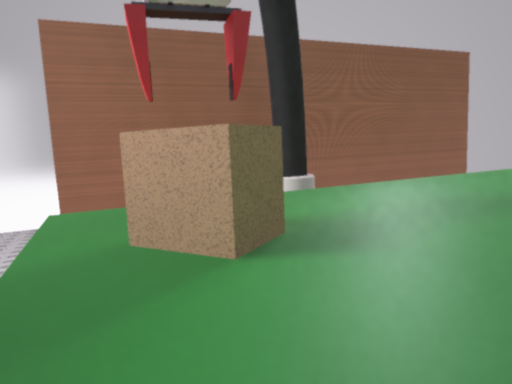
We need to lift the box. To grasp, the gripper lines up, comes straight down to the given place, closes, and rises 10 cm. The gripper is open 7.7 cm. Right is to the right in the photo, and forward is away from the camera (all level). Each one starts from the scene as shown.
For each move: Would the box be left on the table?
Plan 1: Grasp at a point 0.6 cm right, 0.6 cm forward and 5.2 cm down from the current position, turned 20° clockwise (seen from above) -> Yes
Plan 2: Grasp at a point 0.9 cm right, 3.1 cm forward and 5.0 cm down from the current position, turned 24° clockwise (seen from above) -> Yes
